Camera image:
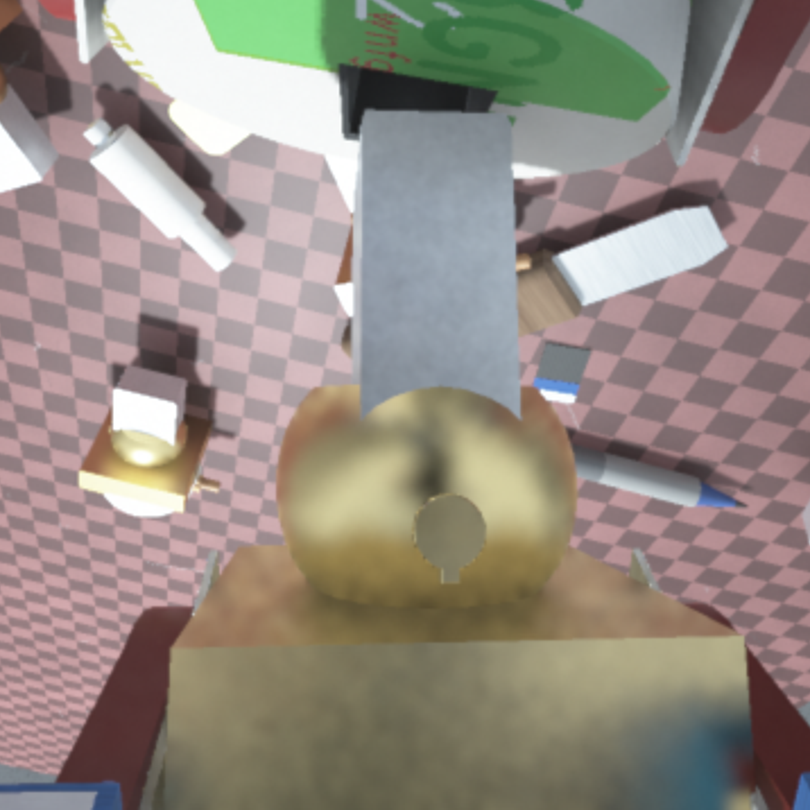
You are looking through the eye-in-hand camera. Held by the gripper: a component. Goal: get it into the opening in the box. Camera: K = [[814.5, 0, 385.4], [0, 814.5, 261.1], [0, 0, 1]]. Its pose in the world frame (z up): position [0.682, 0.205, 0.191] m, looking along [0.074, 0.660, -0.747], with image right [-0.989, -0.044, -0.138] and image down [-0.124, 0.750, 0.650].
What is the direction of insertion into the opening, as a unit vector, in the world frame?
[-0.03, -0.66, -0.75]
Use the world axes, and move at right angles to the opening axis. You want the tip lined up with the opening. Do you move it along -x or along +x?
+x
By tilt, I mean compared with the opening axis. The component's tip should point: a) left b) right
b
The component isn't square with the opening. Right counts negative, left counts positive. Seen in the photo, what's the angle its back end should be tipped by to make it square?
9.6°
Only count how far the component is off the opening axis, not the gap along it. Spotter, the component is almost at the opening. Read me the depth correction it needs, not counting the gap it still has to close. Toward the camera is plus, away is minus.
-3.6 mm
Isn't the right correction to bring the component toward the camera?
No
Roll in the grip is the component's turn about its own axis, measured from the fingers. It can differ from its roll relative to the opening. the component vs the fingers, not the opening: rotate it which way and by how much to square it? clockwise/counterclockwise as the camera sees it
counterclockwise, 2.6°
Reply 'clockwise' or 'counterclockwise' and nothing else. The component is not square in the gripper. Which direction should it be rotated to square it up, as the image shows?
counterclockwise
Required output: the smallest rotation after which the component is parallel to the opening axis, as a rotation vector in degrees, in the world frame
[-3, 7, -6]
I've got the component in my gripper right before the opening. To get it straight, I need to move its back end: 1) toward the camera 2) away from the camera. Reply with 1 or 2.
2
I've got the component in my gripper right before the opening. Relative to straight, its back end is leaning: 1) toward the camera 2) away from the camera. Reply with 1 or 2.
1
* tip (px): (421, 152)
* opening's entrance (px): (409, 118)
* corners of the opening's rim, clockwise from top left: (345, 66), (489, 92), (457, 157), (348, 138)
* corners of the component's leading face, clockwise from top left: (365, 110), (506, 113), (463, 185), (355, 183)
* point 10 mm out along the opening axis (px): (392, 218)
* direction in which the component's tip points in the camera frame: [0.00, -0.98, 0.19]
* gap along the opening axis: 0.0042 m
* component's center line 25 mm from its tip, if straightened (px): (375, 424)
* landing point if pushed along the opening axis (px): (428, 109)
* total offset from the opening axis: 0.0040 m
